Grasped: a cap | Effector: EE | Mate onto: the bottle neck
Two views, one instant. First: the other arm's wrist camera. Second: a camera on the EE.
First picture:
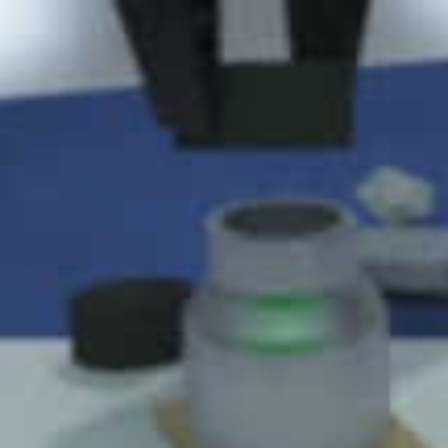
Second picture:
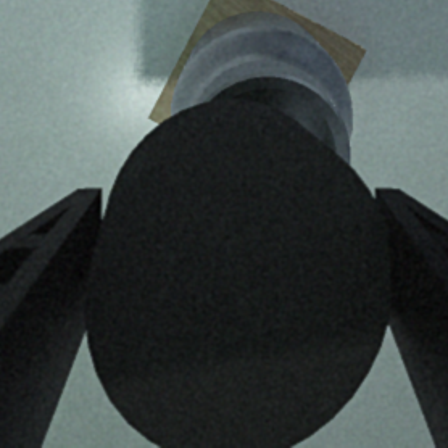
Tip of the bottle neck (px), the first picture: (281, 218)
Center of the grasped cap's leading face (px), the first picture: (263, 148)
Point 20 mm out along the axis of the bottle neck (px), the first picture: (278, 143)
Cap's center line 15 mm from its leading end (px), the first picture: (262, 88)
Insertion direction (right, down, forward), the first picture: [0.05, 0.98, 0.20]
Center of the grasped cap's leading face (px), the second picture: (227, 221)
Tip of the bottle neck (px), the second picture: (267, 156)
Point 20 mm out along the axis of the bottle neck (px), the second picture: (274, 203)
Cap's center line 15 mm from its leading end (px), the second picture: (241, 265)
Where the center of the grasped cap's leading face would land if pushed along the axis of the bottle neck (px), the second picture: (229, 169)
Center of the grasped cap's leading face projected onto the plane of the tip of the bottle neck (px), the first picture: (267, 229)

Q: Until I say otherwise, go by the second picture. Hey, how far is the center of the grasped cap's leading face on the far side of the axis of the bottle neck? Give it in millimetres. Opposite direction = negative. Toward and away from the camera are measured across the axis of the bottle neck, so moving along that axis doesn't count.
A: 2.5

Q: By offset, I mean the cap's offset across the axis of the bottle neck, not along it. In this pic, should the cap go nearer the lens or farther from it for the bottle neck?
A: Nearer

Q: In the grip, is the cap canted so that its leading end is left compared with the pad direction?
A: Yes

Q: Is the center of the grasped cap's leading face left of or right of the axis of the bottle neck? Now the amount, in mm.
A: 9.1 mm left

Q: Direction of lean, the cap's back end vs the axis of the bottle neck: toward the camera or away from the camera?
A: Toward
